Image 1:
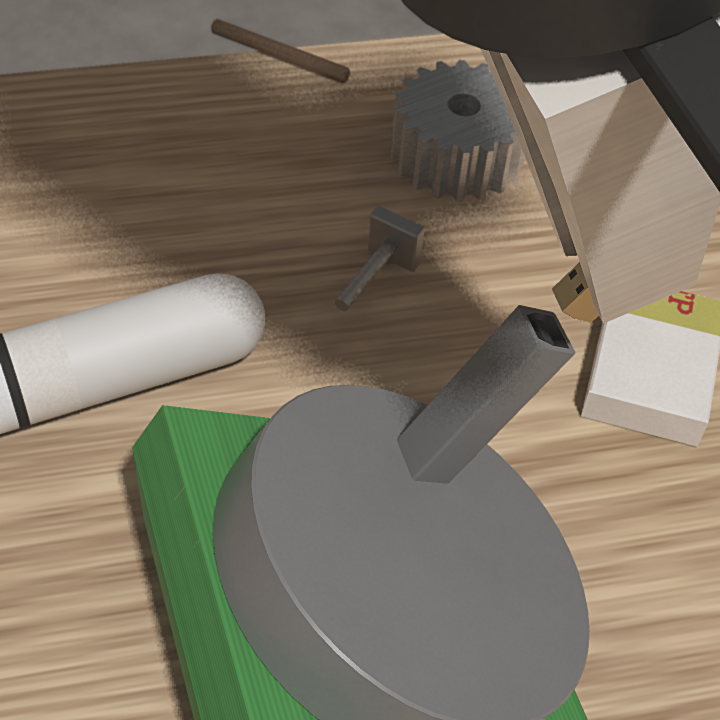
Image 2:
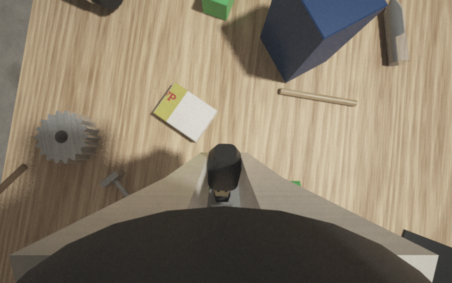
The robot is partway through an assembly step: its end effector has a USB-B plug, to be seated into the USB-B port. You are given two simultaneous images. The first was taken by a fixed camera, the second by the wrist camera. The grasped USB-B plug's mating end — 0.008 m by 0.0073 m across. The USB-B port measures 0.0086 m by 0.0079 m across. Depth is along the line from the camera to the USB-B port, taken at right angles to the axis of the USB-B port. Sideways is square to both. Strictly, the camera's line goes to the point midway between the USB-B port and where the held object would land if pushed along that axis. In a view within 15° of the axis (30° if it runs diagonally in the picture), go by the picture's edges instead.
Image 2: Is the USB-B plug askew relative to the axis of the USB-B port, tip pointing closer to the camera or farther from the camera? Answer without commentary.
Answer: closer

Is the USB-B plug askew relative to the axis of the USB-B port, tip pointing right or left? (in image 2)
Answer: left

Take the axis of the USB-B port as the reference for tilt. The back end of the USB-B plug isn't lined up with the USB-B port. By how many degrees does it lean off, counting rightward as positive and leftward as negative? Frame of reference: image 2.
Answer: +3°
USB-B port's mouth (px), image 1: (546, 329)
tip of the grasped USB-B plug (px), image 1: (569, 304)
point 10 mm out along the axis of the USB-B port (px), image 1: (579, 295)
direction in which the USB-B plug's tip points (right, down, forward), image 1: [-0.57, 0.59, 0.57]
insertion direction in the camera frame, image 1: [-0.53, 0.63, 0.57]
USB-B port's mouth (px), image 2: (222, 194)
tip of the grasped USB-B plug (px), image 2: (221, 189)
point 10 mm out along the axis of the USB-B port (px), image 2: (222, 186)
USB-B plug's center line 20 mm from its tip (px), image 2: (223, 168)
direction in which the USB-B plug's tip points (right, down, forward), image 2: [-0.05, 0.60, 0.80]
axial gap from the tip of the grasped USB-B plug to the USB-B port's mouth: 7 mm
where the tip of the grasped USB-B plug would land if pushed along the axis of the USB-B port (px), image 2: (221, 194)
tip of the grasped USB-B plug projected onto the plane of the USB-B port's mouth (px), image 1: (546, 328)

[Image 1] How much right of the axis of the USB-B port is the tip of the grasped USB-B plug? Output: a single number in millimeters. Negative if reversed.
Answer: 0
